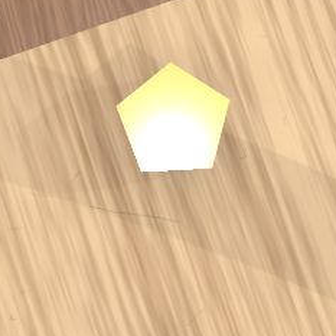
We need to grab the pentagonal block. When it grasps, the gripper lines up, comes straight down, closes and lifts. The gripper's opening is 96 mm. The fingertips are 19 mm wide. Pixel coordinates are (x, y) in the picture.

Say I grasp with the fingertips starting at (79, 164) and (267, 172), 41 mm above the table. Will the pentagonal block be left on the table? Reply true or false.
true
